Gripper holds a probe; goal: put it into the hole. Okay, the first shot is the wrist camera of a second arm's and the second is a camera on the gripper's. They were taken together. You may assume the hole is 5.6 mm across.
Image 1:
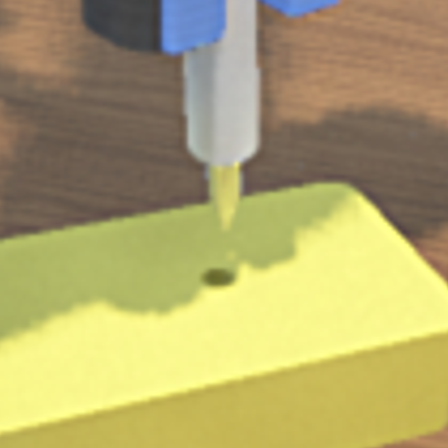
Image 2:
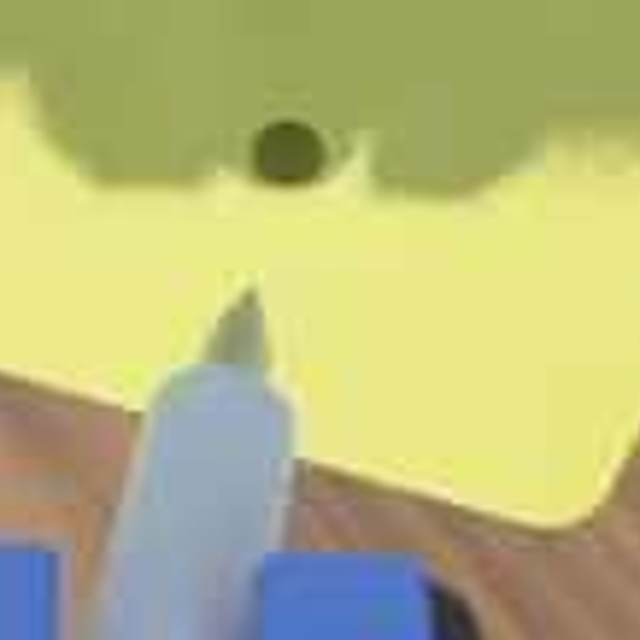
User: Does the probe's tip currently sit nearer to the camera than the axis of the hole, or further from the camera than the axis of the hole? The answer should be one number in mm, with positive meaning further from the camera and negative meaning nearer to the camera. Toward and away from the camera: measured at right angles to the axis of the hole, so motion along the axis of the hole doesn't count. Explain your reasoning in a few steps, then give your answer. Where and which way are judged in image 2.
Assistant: Image 2: tip at (251, 287), hole at (287, 155)
Image 1: tip at (225, 229), hole at (218, 278)
Let g be the gap along the axis, d the offset away from image 2's camera, and s the offset to the right in image 2
s ≈ -2.7 mm
In image 2 it looks 9.2 mm out along the axis: 0.48 g + 0.88 d + 0.01 s = 9.2
In image 1 it looks 7.3 mm out along the axis: 0.83 g - 0.4 d + 0.38 s = 7.3
Solving: g = 11.9 mm, d = 4.0 mm
Final answer: 4.0
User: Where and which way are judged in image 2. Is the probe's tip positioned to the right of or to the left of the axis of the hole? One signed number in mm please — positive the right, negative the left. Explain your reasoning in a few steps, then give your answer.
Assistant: Tip at (251, 287), hole at (287, 155)
Gap along the axis ≈ 11.9 mm
Pushed straight in, it lands at (251, 202)
Its miss has a component of 36.5 px to the left
Scale that way ≈ 13.57 px/mm
Offset = 36.5 / 13.57 = 2.7 mm
Final answer: -2.7
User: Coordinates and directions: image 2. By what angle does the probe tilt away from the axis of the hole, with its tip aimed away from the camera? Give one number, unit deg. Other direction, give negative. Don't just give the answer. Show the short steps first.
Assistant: If it were straight, the probe would be seen about 32° from end-on
It's seen about 36° from end-on
Its tail end leans 36 - 32 = 4° further from the camera, so its tip points nearer to the camera
Final answer: -4
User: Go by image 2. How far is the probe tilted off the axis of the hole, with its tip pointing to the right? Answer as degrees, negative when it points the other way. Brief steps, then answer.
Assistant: Tip at (251, 287)
30 mm back along its center line: (187, 577)
If it were straight, that would be at (251, 558)
The difference has a component of 65.0 px to the left
At about 16.93 px/mm, that's 65.0 / 16.93 = 3.8 mm
Its tail end leans asin(3.8 / 30) = 7° that way, so its tip points to the right
Final answer: 7
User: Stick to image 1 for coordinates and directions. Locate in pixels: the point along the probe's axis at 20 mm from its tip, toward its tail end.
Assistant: (222, 118)
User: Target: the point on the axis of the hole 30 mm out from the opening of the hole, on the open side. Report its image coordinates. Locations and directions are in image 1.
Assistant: (224, 105)
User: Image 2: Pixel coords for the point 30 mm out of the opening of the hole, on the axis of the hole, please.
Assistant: (294, 387)
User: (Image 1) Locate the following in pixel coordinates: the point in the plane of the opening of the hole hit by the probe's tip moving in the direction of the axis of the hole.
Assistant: (223, 294)
